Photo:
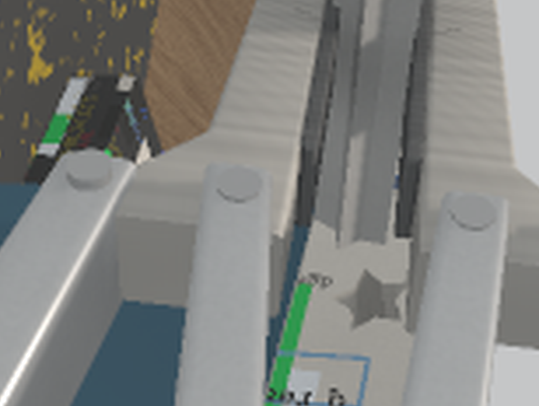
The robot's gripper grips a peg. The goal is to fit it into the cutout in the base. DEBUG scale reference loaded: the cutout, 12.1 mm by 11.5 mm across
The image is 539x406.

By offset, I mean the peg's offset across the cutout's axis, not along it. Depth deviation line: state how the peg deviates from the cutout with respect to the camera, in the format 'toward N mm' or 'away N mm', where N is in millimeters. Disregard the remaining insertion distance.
away 6 mm
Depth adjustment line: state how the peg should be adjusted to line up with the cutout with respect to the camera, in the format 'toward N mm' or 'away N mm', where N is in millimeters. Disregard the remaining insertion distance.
toward 6 mm
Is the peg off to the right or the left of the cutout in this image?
The left
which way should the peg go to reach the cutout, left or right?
right
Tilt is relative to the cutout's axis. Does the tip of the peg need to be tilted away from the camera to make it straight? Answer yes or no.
no
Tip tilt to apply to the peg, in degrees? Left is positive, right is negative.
-9.9°
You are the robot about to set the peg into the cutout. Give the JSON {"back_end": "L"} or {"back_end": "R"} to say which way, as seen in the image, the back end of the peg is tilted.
{"back_end": "R"}
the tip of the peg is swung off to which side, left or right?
left
